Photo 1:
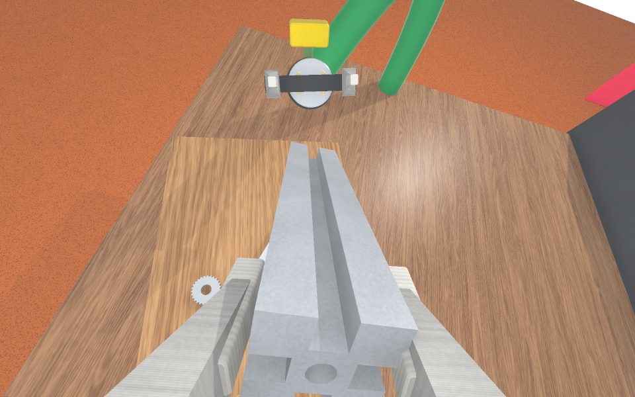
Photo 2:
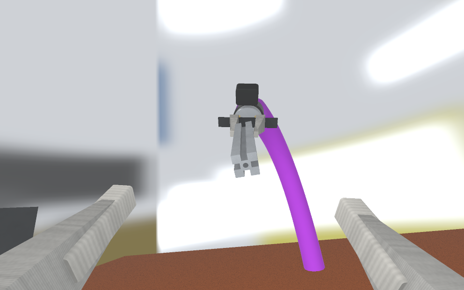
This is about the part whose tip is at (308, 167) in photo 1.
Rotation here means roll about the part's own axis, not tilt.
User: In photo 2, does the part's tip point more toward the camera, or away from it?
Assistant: toward
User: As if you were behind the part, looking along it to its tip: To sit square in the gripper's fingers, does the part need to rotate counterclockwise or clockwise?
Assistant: counterclockwise
